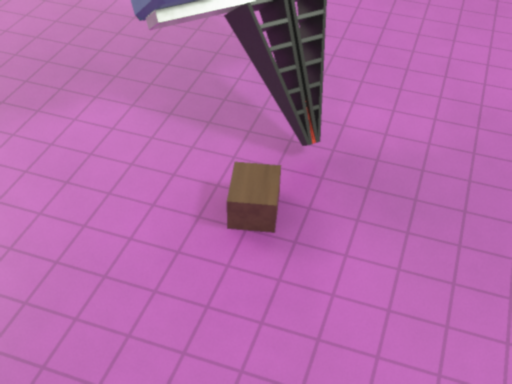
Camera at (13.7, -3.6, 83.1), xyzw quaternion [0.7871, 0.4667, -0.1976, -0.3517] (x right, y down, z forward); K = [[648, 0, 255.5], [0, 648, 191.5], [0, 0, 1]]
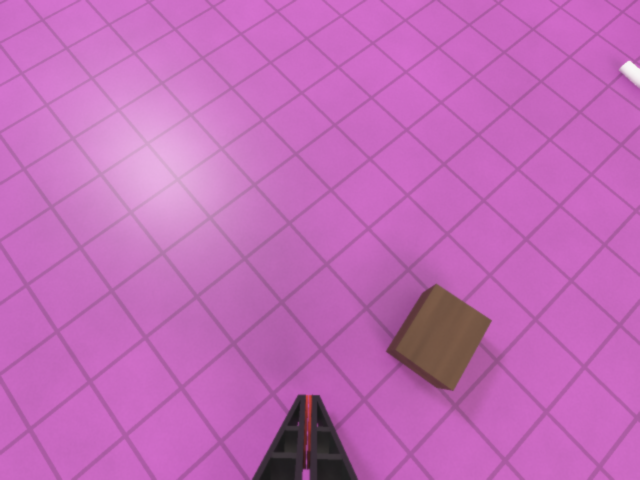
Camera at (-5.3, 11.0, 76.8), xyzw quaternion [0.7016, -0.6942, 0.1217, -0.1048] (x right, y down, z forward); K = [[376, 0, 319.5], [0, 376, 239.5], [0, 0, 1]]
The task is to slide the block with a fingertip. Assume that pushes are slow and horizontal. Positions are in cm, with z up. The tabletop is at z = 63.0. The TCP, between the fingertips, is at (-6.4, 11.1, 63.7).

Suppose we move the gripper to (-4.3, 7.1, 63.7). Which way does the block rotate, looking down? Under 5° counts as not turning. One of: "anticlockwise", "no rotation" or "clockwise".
clockwise
